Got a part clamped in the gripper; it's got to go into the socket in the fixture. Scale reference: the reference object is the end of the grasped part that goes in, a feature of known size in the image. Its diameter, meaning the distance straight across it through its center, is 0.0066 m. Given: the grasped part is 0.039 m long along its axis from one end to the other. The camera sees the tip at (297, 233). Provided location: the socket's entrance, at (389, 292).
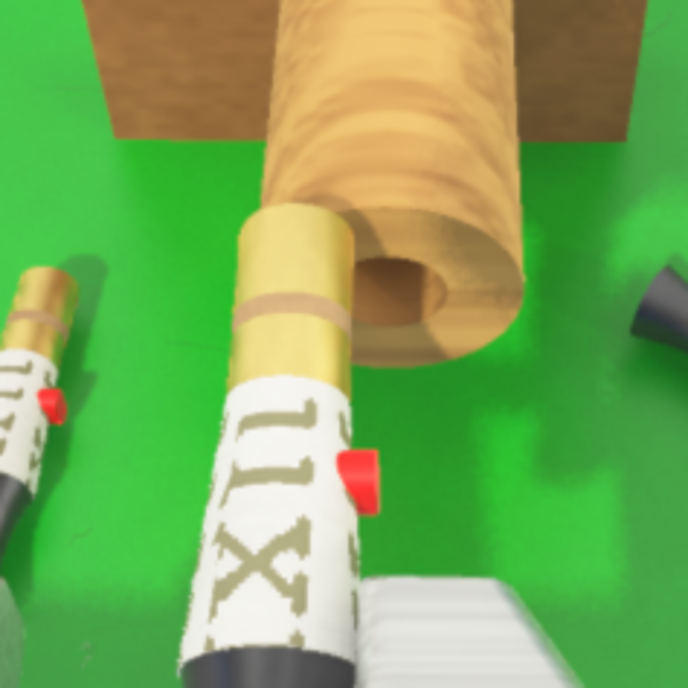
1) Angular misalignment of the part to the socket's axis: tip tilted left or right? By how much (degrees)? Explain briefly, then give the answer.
Tip at (297, 233)
20 mm back along its center line: (278, 562)
If it were straight, that would be at (273, 547)
The difference has a component of 4.7 px right
At about 19.92 px/mm, that's 4.7 / 19.92 = 0.2 mm
Its back end leans asin(0.2 / 20) = 1° that way, so its tip points left
Final answer: left, 1 degree
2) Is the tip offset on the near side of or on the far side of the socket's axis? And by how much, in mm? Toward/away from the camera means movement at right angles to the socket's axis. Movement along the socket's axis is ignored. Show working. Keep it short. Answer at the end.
Tip at (297, 233), socket at (389, 292)
Gap along the axis ≈ 2.4 mm
Pushed straight in, it lands at (300, 202)
Its miss has a component of 85.3 px to the near side
Scale that way ≈ 9.99 px/mm
Offset = 85.3 / 9.99 = 8.5 mm
Final answer: near side, 8.5 mm
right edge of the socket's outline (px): (447, 295)
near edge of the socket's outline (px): (392, 256)
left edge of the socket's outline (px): (330, 289)
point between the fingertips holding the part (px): (189, 606)
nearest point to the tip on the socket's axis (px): (388, 322)
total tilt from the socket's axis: 5 degrees
